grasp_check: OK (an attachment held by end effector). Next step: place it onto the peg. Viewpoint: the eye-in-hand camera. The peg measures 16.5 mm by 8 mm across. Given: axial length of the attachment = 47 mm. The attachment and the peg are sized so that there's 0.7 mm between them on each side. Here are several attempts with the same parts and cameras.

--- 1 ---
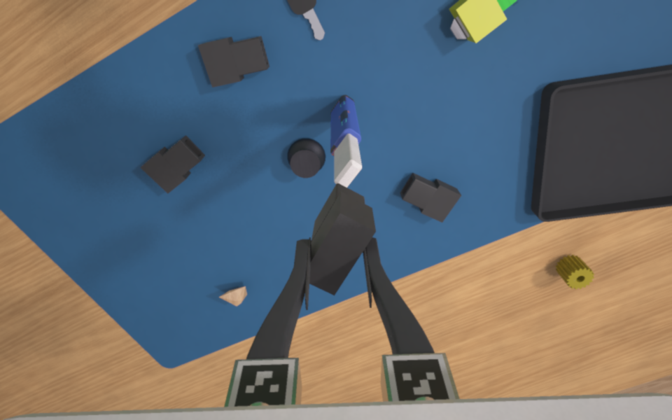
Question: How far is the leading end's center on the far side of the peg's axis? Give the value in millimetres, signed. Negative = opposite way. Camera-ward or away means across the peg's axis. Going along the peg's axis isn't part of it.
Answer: +6.8
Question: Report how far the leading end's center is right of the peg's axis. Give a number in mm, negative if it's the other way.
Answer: -5.5
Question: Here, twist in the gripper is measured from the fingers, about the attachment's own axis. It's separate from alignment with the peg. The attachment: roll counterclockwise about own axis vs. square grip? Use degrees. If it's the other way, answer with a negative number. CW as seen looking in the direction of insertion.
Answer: -30
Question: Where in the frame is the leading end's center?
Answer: (339, 209)
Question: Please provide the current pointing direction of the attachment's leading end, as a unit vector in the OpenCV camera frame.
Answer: [0.02, -0.38, 0.93]

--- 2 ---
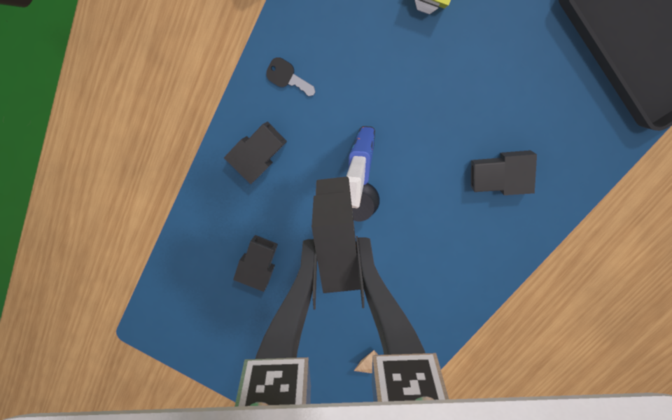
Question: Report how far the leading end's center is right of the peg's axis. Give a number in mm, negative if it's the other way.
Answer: -7.0
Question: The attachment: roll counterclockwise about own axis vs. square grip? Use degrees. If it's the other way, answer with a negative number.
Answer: +5
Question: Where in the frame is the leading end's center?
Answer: (335, 199)
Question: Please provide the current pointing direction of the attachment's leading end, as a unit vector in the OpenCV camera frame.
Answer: [-0.02, -0.51, 0.86]

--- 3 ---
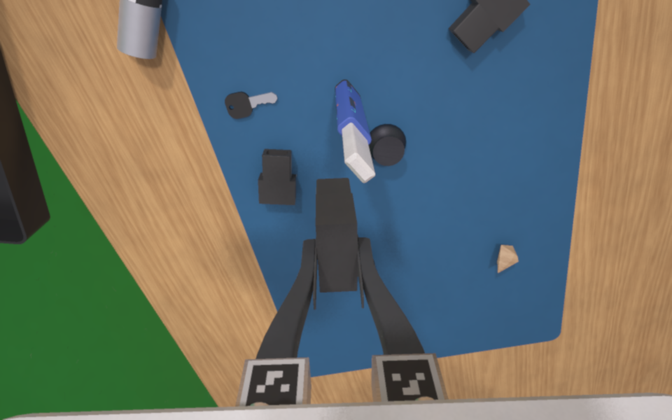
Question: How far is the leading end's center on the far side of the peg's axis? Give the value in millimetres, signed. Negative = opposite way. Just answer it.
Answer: +9.2
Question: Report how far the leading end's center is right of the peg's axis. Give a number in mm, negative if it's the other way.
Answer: -14.5
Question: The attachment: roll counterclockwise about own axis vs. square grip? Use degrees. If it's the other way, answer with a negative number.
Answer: 0
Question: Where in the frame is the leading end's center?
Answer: (333, 200)
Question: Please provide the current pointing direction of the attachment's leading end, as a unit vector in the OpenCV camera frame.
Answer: [-0.04, -0.50, 0.86]

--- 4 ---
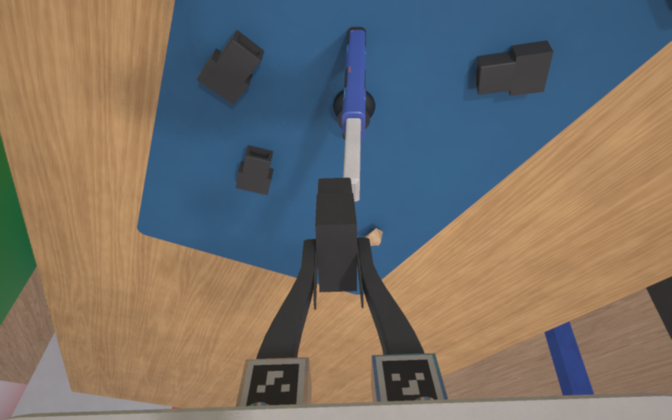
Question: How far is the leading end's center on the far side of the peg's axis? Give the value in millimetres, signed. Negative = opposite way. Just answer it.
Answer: +0.5
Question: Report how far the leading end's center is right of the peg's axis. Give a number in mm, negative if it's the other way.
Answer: -7.6
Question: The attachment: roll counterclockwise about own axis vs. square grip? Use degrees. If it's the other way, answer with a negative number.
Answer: 0
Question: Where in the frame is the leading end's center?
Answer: (335, 199)
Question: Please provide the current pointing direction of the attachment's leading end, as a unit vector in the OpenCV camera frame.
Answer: [-0.02, -0.51, 0.86]

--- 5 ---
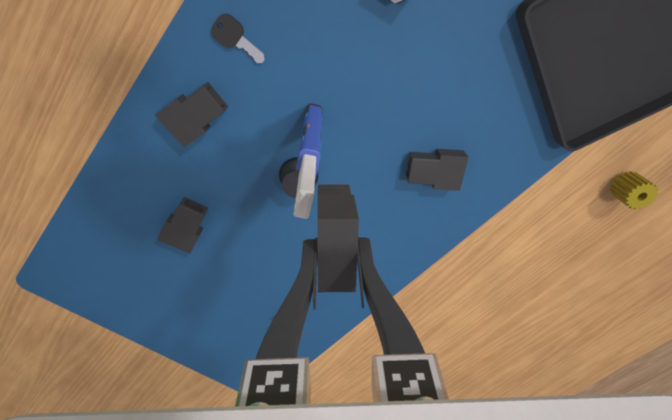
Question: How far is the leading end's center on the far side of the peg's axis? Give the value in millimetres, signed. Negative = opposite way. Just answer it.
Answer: -5.2
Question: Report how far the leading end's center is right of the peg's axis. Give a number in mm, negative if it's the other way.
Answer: +15.0
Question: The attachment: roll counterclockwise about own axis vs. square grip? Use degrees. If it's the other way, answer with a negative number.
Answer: -3
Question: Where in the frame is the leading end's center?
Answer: (333, 207)
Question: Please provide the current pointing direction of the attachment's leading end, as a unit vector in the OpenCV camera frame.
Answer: [-0.04, -0.41, 0.91]

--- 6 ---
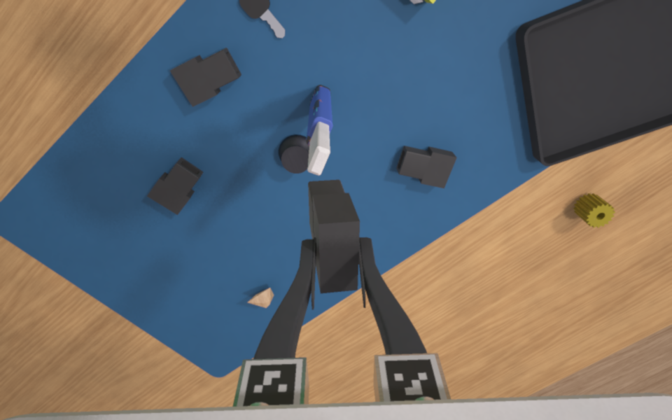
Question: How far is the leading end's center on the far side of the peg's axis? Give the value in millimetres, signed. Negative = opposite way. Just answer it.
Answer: +6.4
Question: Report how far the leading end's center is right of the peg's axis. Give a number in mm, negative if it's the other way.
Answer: +3.2
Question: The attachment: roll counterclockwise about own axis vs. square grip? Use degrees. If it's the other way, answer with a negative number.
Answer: -2
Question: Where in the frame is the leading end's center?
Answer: (324, 202)
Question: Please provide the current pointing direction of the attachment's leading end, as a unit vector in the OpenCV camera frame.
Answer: [-0.14, -0.47, 0.87]

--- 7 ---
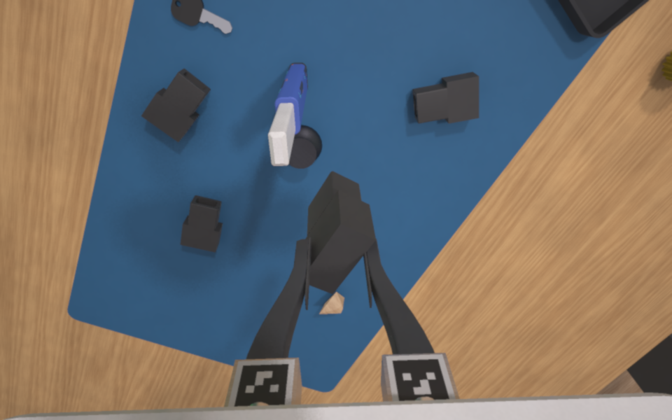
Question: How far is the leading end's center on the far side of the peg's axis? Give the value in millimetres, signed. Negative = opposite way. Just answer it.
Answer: +19.6
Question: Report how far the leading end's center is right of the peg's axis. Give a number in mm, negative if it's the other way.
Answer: +27.6
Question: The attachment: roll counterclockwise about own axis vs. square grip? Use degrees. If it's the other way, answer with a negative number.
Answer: -32
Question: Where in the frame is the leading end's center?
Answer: (333, 196)
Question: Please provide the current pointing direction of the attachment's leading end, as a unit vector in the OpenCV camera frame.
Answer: [-0.03, -0.56, 0.83]
